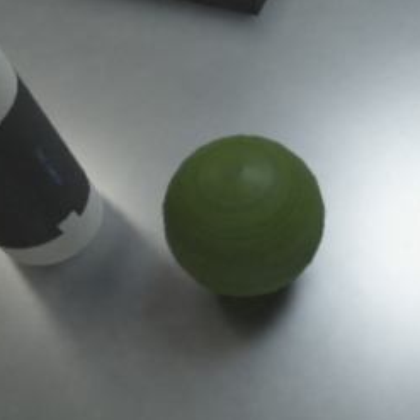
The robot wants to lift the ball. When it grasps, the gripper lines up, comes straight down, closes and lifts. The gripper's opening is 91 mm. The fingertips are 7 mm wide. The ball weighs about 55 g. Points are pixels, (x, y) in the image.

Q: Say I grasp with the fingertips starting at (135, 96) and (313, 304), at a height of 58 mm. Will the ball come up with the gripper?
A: No
